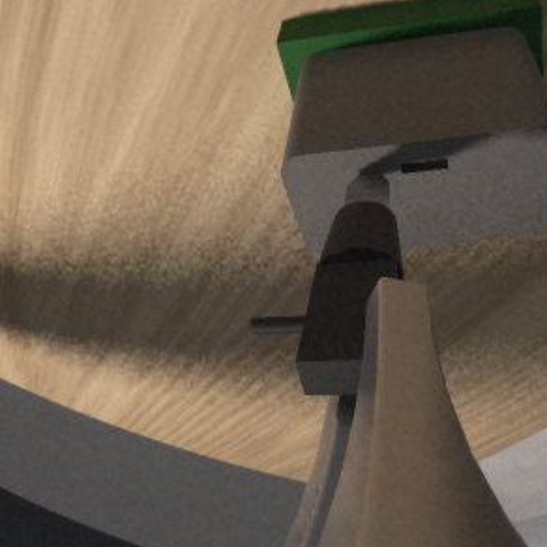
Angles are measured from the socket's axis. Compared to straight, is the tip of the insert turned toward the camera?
No
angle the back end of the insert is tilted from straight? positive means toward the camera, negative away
+15°
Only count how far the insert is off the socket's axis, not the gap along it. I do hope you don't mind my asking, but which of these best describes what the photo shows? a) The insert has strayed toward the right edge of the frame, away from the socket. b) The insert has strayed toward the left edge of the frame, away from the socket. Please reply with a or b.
b
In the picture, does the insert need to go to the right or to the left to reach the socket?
It needs to go to the right.
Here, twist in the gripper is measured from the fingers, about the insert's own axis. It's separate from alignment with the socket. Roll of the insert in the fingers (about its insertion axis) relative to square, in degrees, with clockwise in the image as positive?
-26°
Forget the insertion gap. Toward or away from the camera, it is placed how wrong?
Too far away from the camera
